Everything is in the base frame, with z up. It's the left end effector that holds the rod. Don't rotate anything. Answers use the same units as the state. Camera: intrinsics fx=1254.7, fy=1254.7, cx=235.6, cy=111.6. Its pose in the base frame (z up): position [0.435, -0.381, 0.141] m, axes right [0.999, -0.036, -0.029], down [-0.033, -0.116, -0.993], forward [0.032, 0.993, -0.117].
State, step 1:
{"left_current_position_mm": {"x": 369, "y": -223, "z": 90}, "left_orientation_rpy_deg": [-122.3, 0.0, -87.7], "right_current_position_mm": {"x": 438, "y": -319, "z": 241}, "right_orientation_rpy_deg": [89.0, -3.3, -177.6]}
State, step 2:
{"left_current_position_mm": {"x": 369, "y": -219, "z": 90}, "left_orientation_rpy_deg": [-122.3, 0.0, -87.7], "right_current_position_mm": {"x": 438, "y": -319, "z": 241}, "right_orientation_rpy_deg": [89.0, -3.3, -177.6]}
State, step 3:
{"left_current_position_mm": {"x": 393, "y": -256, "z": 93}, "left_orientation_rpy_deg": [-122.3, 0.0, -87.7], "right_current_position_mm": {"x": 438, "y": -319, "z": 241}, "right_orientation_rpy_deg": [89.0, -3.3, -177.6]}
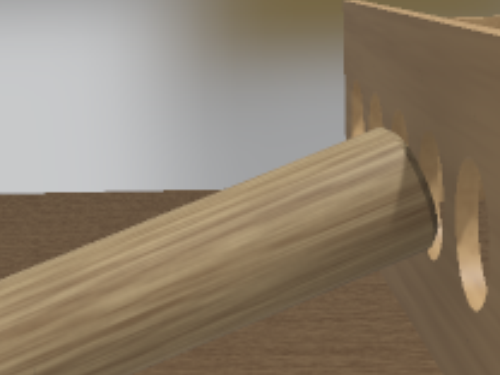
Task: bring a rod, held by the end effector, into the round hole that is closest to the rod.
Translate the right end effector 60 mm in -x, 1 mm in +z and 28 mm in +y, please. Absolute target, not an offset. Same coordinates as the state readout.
{"x": 378, "y": -291, "z": 242}
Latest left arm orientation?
[-122.3, 0.0, -87.7]
